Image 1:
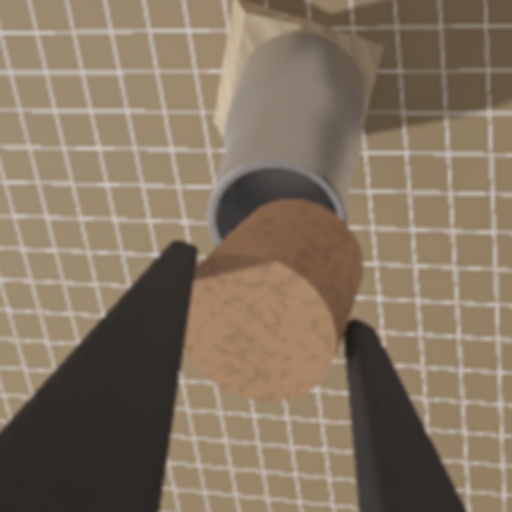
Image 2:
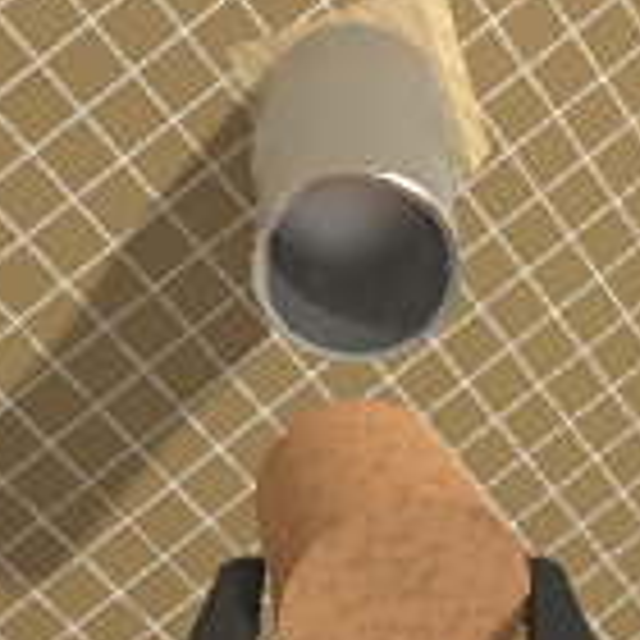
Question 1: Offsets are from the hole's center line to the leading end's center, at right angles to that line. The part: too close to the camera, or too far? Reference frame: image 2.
Too far
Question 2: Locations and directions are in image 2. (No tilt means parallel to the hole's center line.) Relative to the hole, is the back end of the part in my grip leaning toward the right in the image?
Yes
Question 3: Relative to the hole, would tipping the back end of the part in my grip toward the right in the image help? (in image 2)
No
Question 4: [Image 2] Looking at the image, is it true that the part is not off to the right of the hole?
Yes
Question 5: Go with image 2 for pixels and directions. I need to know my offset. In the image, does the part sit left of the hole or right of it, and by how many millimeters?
Left of it, 1 mm
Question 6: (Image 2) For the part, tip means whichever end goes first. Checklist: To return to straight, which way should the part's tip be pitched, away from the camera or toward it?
The tip should be pitched 2° toward the camera.
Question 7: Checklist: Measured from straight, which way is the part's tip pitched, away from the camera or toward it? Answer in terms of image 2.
The tip is pitched 2° away from the camera.
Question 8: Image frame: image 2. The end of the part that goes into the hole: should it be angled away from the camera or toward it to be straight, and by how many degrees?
Toward the camera, 2°
